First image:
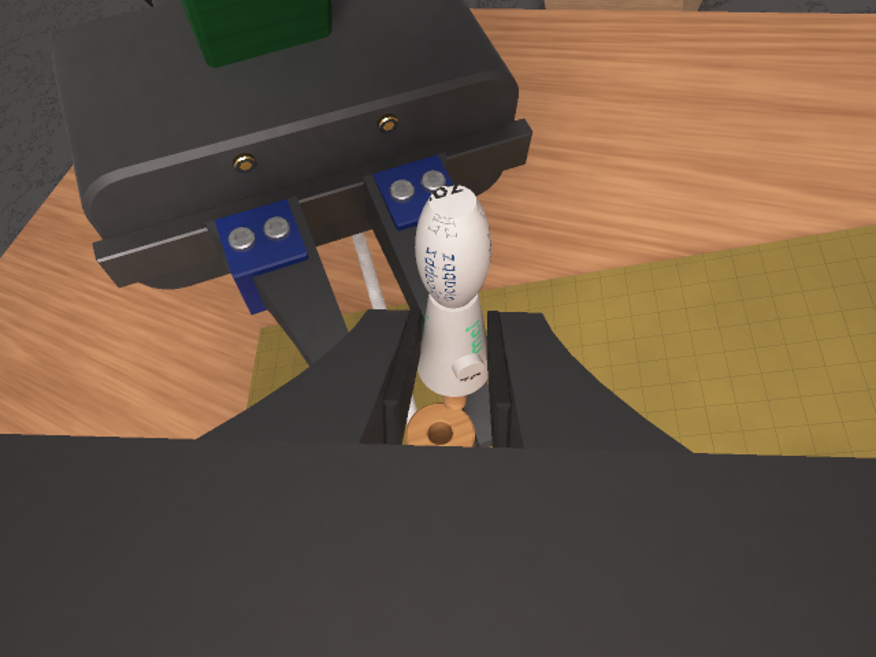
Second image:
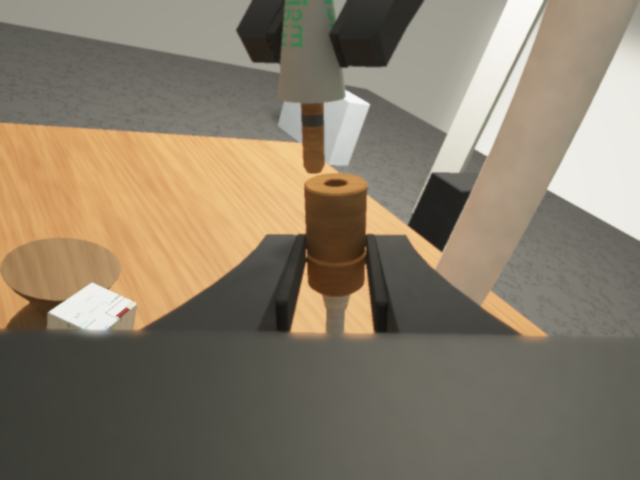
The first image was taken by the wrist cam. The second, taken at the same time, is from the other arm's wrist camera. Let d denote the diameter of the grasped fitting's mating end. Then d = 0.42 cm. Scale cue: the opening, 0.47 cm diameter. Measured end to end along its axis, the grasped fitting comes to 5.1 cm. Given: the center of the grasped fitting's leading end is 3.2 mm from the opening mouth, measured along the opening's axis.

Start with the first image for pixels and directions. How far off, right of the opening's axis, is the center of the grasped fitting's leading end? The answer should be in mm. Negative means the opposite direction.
+2.8

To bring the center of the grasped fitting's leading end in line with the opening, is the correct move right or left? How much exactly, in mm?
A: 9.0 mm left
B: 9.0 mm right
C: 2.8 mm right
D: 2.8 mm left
D

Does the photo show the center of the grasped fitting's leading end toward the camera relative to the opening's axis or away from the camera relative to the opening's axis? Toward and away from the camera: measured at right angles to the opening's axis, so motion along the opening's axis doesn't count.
Away
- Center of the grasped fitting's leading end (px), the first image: (454, 404)
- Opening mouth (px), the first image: (440, 432)
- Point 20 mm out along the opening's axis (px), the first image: (437, 377)
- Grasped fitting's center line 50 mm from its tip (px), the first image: (452, 205)
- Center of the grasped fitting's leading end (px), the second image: (314, 171)
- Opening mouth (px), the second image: (335, 182)
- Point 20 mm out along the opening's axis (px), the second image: (334, 78)
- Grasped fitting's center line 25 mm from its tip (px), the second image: (310, 30)
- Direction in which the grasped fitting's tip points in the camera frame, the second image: [0.02, 0.89, 0.46]
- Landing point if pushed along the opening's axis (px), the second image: (314, 187)
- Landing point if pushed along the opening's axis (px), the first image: (454, 412)
